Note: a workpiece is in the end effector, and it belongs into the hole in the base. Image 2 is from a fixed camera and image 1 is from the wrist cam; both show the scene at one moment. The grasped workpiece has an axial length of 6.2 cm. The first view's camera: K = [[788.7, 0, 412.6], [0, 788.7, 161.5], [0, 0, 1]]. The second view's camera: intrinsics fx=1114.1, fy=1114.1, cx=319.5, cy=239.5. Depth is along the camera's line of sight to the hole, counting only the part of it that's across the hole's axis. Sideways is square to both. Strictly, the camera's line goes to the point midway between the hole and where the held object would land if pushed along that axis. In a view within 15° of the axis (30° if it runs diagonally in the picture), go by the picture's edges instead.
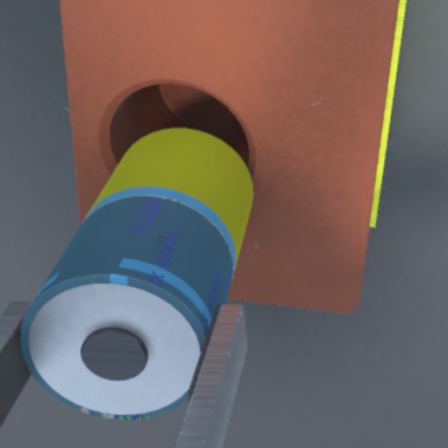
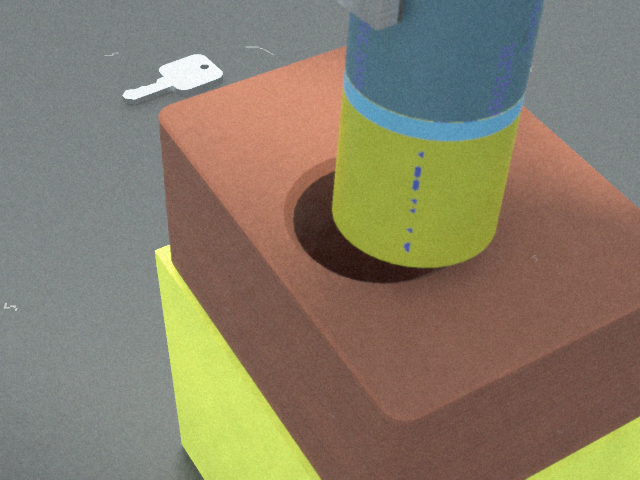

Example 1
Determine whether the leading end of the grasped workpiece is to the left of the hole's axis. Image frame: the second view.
no
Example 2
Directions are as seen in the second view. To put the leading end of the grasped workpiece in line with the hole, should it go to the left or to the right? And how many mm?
7.3 mm left
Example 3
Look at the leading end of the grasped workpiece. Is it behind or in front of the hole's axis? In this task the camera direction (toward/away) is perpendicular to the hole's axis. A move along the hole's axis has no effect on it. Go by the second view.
in front
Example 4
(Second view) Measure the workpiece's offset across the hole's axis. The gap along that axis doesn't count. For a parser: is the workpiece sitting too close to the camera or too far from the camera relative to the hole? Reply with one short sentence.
It is too close to the camera.
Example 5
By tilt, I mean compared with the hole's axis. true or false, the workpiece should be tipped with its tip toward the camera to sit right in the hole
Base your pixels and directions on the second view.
false
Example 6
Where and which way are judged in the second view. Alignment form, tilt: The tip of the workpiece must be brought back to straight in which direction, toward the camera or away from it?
The tip must be brought back 6° away from the camera.
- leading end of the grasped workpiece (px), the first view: (186, 188)
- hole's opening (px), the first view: (177, 151)
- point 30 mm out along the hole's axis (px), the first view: (137, 219)
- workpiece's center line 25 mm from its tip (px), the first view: (162, 243)
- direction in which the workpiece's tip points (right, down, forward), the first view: [-0.05, -0.45, 0.89]
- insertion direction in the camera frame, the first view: [0.03, -0.50, 0.87]
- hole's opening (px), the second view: (377, 214)
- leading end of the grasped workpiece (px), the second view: (414, 214)
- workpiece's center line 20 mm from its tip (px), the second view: (426, 131)
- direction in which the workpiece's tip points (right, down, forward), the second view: [-0.06, 0.76, 0.64]
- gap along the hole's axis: 4.7 mm
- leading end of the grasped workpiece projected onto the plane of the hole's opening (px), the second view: (411, 230)
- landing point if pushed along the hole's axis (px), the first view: (191, 178)
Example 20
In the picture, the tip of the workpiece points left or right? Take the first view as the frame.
left
